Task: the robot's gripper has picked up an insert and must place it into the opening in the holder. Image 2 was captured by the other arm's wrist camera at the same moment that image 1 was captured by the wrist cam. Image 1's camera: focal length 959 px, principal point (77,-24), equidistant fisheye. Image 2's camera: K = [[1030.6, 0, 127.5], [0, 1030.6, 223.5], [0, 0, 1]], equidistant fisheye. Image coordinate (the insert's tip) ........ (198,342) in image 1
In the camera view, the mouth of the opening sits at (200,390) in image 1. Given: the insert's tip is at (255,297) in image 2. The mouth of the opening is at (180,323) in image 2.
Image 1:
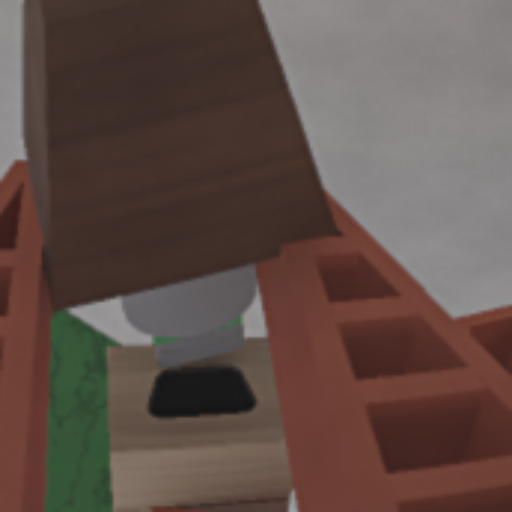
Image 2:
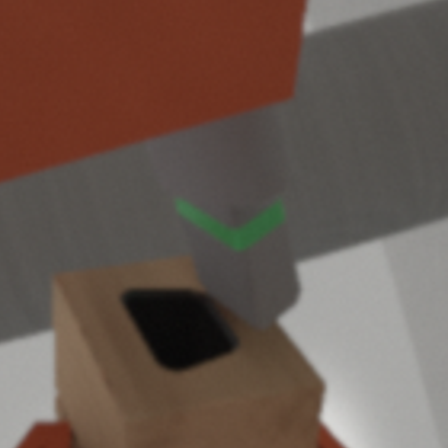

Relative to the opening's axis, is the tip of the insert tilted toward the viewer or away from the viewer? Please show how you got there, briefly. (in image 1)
Tip at (198,342)
50 mm back along its center line: (173,193)
If it were straight, that would be at (203,121)
The difference has a component of 60.4 px toward the viewer
At about 4.24 px/mm, that's 60.4 / 4.24 = 14.2 mm
Its tail end leans asin(14.2 / 50) = 16° that way, so its tip points away from the viewer
=> Away
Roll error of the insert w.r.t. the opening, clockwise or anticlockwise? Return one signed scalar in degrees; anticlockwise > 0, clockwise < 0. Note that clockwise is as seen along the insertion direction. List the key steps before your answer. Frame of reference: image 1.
Across its tip, its midline runs from (161,351) to (234,332)
Matched to the opening, that would run from (160,346) to (235,337)
So it's rolled about 8° anticlockwise
=> 8
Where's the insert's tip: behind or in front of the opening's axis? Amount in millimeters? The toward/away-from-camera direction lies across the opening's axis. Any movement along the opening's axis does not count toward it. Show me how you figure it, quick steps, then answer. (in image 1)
Image 1: tip at (198,342), opening at (200,390)
Image 2: tip at (255,297), opening at (180,323)
Let g be the gap along the axis, d the offset away from image 1's camera, and s the offset to the right in image 1
s ≈ -0.8 mm
In image 1 it looks 9.0 mm out along the axis: 0.62 g + 0.79 d = 9.0
In image 2 it looks 9.1 mm across the axis (right is positive): 0.96 d + 0.26 s = 9.1
Solving: g = 2.2 mm, d = 9.7 mm
=> 9.7 mm behind
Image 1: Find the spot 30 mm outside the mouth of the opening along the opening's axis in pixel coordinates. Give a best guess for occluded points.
(205,272)
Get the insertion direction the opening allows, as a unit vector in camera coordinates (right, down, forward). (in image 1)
[0.06, 0.89, 0.45]
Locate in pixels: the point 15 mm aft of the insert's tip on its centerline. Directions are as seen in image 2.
(228,192)
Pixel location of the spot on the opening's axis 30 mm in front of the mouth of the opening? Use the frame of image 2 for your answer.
(194,94)
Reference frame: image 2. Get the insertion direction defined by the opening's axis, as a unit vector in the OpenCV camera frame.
[-0.02, 0.88, 0.47]
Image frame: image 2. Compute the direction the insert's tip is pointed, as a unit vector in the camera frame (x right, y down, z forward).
[0.27, 0.86, 0.43]
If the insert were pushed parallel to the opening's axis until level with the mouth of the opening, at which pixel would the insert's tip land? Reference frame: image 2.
(253,313)
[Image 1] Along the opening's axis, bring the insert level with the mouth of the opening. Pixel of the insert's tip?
(197,350)
